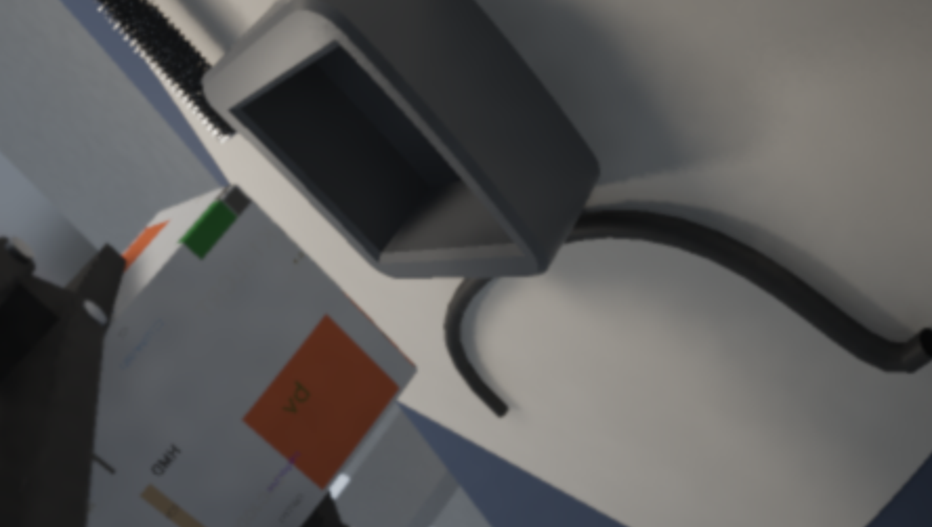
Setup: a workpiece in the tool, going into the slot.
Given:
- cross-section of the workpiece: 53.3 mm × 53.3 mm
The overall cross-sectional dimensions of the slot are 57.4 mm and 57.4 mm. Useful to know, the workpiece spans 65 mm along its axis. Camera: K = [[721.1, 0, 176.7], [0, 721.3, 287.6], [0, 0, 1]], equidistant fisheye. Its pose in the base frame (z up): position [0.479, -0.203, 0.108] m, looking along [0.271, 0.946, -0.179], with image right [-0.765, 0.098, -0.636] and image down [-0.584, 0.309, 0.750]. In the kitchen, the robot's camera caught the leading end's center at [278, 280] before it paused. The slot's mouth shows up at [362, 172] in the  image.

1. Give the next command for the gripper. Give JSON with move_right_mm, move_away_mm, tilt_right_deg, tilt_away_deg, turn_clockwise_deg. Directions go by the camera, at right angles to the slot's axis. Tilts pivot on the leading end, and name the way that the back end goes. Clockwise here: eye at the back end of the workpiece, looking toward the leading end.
{"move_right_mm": -0.3, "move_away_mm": -0.1, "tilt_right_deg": 0, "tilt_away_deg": 0, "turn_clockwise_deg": 0}

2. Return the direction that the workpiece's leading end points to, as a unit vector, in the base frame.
[0.00, 0.00, -1.00]

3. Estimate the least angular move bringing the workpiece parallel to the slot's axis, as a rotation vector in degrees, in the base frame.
[0, 0, 0]

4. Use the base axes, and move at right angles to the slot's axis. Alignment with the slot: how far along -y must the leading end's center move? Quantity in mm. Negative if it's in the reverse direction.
0.1

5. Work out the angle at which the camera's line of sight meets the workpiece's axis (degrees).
74

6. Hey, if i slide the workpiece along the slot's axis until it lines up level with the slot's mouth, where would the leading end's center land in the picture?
[363, 173]

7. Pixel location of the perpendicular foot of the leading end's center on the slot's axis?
[277, 280]
